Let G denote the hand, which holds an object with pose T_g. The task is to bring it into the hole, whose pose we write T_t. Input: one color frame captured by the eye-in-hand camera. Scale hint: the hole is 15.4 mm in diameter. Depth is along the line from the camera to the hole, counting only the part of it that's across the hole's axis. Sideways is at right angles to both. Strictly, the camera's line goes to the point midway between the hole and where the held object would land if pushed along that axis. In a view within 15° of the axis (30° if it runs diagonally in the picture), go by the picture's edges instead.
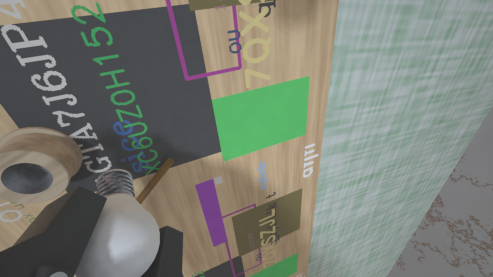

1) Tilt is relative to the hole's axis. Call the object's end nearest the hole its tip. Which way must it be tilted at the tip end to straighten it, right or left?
right
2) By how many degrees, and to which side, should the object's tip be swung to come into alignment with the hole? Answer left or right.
9 degrees, right
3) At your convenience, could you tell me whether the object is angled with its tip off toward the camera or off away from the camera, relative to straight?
Toward
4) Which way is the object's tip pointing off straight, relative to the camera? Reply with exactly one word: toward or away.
toward
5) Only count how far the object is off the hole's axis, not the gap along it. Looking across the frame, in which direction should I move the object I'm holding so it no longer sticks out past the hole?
To the left.
